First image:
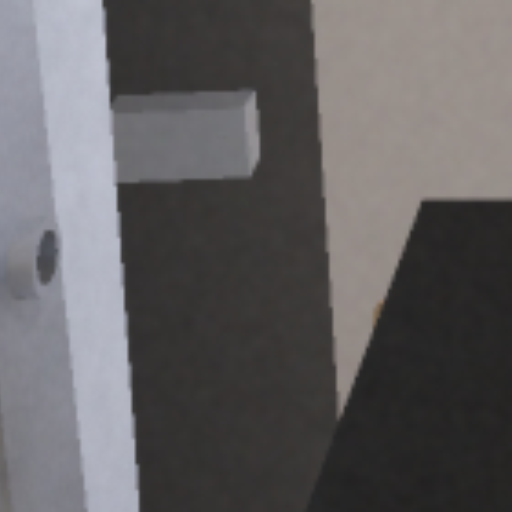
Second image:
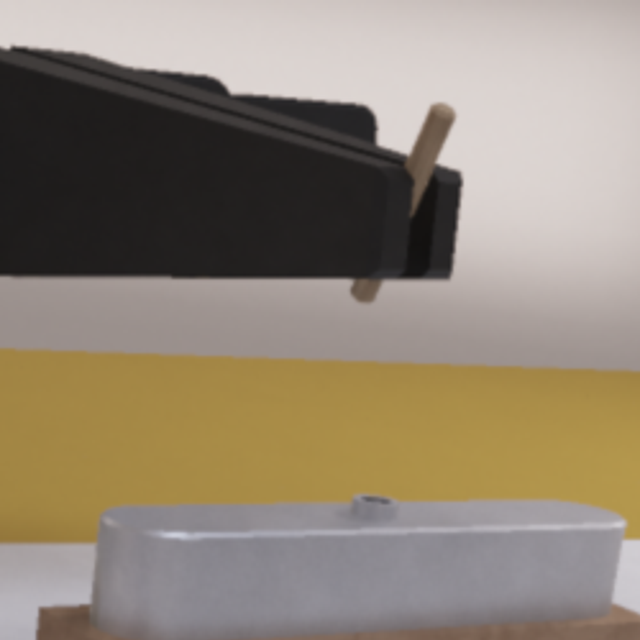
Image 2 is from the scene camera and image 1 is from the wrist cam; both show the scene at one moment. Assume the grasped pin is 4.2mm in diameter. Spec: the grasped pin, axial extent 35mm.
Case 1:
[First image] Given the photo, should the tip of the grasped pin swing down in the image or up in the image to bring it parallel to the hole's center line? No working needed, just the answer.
Up
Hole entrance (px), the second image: (376, 499)
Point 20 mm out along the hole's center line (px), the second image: (393, 381)
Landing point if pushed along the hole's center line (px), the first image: (64, 339)
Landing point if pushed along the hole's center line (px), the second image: (332, 503)
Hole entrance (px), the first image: (47, 257)
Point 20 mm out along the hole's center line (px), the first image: (240, 248)
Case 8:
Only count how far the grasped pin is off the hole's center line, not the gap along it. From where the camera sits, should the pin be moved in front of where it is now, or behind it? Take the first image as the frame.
in front
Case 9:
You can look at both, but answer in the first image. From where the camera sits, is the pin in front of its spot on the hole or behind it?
behind
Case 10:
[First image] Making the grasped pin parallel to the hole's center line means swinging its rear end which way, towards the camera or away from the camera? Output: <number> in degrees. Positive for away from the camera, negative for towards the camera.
-27
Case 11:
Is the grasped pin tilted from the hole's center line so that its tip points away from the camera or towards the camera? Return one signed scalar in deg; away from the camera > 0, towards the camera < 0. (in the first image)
-27
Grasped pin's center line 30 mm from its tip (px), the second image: (433, 135)
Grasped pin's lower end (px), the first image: (378, 324)
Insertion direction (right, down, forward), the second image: [-0.12, 0.96, 0.26]
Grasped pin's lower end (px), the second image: (360, 298)
